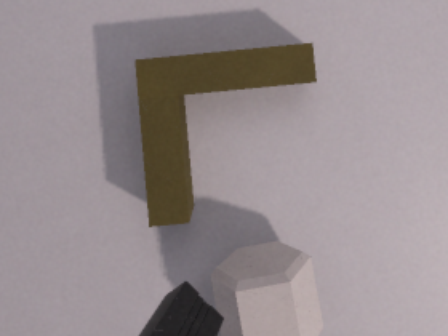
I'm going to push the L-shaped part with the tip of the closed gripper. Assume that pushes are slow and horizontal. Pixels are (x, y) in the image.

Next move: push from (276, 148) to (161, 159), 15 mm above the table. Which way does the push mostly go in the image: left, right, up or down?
left

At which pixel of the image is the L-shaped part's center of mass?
(202, 104)

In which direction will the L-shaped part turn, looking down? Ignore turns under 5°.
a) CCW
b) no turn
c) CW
c
